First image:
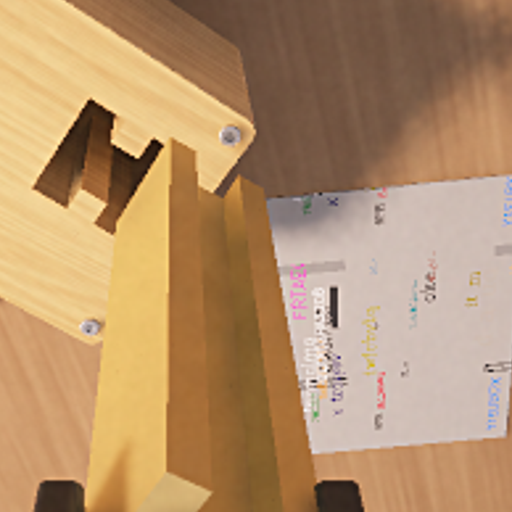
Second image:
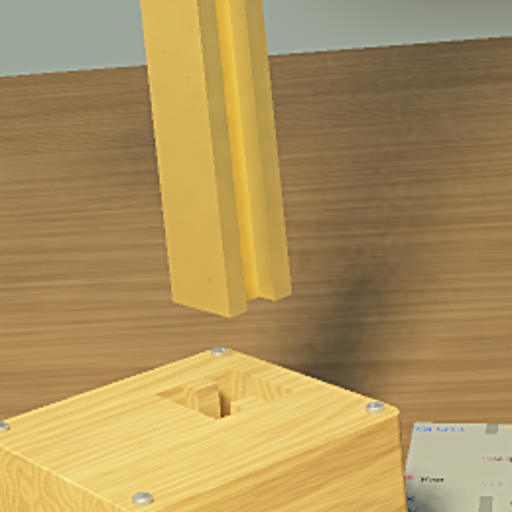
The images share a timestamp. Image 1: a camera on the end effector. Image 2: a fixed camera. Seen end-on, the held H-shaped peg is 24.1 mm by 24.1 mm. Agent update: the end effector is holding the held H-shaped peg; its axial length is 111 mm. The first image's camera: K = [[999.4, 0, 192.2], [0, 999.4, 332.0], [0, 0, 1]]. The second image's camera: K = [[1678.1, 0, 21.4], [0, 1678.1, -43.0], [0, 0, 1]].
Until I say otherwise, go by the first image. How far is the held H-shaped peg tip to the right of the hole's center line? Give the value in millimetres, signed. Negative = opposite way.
18.9
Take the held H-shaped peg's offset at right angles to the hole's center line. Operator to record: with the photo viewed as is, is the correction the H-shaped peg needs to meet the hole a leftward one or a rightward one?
Leftward
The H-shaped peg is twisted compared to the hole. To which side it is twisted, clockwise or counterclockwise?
Counterclockwise
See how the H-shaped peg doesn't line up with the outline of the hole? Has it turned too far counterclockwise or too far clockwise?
counterclockwise
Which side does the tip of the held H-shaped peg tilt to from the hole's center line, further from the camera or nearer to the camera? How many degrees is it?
1° further
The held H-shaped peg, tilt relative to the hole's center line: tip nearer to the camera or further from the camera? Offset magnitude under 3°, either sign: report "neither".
neither
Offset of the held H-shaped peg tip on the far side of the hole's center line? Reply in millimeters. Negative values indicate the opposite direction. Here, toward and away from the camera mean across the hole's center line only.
-2.2
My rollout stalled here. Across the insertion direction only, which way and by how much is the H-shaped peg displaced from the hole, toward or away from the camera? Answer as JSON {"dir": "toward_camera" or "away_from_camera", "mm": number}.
{"dir": "toward_camera", "mm": 2.2}
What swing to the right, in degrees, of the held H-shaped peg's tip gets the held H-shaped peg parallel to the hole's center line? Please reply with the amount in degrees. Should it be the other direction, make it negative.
0
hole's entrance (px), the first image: (109,173)
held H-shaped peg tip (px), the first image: (189,206)
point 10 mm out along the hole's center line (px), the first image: (106,191)
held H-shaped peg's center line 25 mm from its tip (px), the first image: (190,258)
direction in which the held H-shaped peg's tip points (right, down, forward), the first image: [-0.01, -0.53, 0.85]
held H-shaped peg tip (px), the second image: (232,298)
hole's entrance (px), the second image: (223,392)
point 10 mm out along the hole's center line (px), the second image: (220,357)
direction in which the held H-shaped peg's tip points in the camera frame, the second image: [0.11, 0.99, 0.10]
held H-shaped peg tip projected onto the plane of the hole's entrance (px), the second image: (238,368)
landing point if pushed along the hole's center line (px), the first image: (187,168)
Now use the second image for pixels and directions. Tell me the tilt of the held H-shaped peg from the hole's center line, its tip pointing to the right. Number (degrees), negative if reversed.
1
